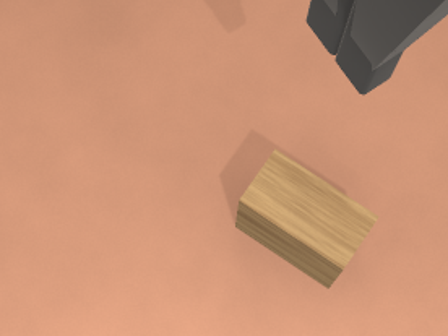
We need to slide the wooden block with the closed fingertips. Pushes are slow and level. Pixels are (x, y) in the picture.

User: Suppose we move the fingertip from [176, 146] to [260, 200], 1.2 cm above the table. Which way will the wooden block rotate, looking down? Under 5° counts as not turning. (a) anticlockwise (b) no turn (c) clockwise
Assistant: b
